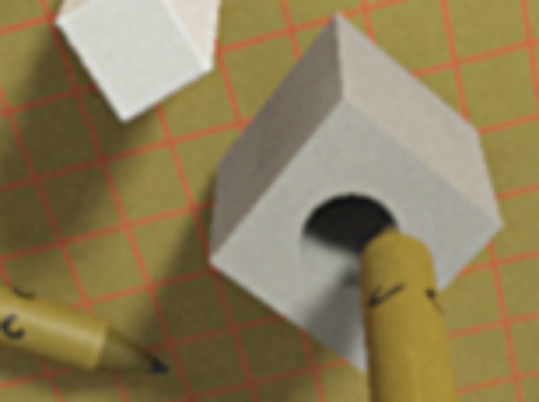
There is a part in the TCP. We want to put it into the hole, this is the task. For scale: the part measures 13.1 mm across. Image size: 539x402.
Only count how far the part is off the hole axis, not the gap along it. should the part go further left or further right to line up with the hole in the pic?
further left
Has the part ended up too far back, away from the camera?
No
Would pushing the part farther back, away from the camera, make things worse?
No
